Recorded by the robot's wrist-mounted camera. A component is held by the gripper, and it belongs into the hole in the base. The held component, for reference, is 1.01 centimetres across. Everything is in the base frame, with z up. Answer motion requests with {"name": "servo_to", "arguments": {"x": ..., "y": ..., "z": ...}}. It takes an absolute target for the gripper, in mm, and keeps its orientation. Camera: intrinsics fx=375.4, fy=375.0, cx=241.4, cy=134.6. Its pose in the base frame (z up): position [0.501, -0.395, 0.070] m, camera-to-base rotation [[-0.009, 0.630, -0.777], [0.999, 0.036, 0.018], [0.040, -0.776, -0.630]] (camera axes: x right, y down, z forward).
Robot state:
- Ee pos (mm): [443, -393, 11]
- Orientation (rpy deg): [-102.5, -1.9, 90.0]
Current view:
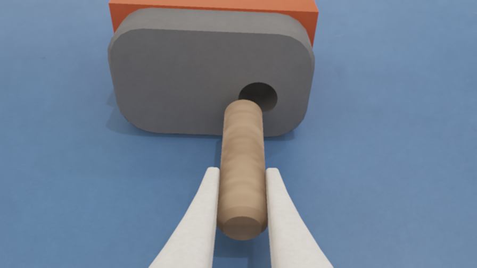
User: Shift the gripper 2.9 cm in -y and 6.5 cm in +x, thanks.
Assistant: {"name": "servo_to", "arguments": {"x": 508, "y": -422, "z": 11}}
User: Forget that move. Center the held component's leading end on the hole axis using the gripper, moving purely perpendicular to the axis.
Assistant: {"name": "servo_to", "arguments": {"x": 443, "y": -389, "z": 15}}
